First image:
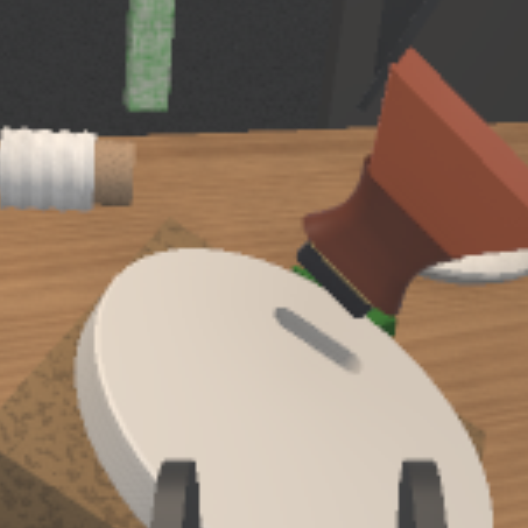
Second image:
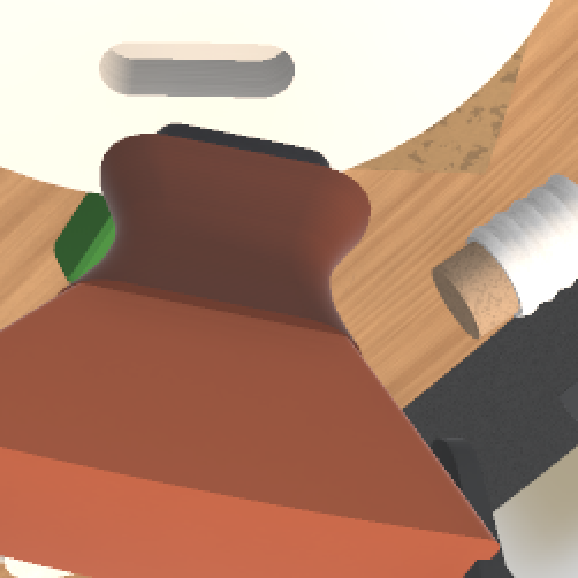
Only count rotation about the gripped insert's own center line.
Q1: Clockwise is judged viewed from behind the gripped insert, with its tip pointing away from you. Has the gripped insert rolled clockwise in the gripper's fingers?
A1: Yes
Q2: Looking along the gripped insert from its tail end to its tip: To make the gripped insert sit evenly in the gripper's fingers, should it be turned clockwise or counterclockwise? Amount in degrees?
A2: Counterclockwise, 5°
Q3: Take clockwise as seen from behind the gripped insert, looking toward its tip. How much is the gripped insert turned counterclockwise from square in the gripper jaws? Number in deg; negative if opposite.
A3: -5
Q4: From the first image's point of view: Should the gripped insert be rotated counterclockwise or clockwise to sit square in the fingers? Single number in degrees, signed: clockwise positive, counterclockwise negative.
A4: -5
